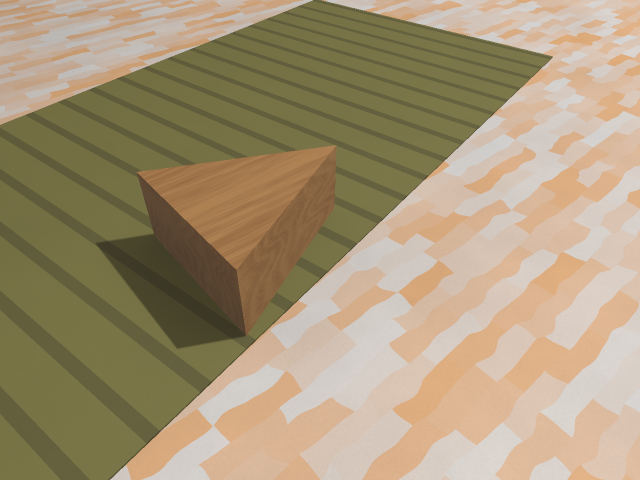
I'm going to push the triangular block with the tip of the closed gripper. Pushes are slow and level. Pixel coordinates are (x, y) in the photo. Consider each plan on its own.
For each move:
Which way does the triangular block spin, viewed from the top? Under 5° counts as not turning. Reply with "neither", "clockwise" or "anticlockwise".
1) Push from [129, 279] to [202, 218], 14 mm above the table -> clockwise
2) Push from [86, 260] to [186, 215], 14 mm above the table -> clockwise
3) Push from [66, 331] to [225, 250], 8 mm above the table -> neither
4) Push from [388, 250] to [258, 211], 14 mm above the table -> anticlockwise
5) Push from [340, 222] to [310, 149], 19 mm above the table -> anticlockwise
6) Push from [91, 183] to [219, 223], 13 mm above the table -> anticlockwise
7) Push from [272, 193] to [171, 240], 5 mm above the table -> anticlockwise
